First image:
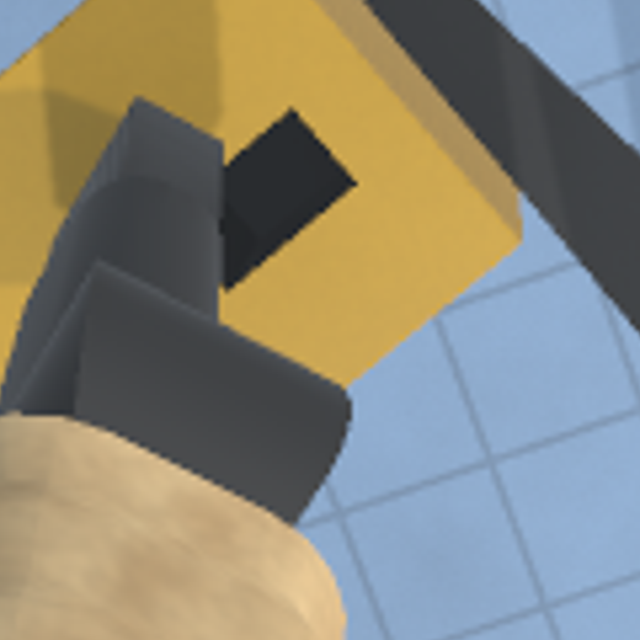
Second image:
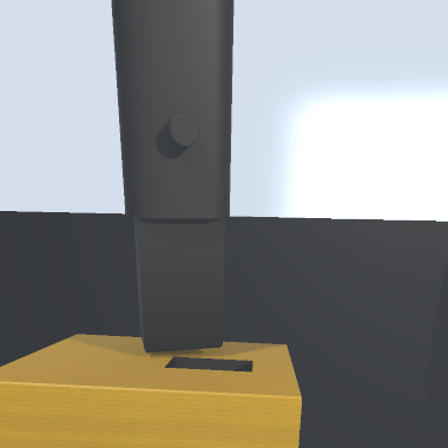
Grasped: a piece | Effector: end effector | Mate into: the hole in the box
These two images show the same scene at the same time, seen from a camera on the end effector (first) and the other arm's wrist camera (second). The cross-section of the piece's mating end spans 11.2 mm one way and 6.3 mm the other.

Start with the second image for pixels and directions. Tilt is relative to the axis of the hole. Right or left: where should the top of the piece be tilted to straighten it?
right
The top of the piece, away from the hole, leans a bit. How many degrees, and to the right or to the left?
2° to the left
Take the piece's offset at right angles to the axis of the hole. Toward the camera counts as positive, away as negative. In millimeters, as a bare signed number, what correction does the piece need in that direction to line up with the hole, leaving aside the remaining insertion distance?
6.4
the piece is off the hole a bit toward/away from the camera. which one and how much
away, 6.4 mm
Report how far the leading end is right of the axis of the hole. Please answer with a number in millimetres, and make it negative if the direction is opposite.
-4.3
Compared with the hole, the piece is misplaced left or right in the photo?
Left
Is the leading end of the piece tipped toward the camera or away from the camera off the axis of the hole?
away
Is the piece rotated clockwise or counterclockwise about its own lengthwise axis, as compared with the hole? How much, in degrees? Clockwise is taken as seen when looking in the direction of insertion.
counterclockwise, 19°
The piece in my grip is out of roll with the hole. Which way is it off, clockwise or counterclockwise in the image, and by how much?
Counterclockwise, by 19°.
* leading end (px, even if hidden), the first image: (138, 187)
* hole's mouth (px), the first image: (259, 201)
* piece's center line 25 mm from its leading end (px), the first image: (113, 332)
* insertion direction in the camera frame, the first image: [0.03, -0.17, 0.99]
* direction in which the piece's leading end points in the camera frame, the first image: [-0.09, -0.31, 0.95]
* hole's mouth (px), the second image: (210, 363)
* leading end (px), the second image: (181, 342)
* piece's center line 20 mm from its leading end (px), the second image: (178, 201)
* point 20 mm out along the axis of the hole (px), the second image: (215, 211)
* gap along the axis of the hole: 1.6 mm
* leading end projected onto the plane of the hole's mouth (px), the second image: (181, 353)
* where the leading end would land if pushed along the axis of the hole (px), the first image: (142, 183)
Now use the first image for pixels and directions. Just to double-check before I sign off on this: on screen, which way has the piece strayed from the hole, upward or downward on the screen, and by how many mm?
Upward, 1.1 mm
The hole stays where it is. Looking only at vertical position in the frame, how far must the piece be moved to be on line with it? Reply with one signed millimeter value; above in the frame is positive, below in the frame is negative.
-1.1 mm
